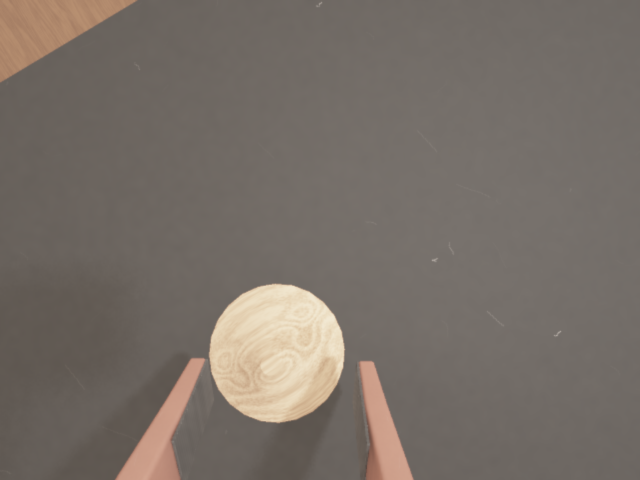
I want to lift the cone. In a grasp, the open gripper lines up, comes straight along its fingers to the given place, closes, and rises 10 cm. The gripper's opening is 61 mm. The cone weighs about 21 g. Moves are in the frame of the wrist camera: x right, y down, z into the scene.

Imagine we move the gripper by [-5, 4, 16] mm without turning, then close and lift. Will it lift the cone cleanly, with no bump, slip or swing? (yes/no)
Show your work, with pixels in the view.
Open fingertips: [210, 373] and [339, 375]
Their height above the table: 12 mm
Way in: clear.
The fingers overlap it by 9 mm from their tips.
They meet a corner or a slope.
That's too steep for friction to hold.
Answer: no

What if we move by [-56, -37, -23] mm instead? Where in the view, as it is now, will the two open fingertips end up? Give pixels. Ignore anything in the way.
[34, 301] and [204, 305]
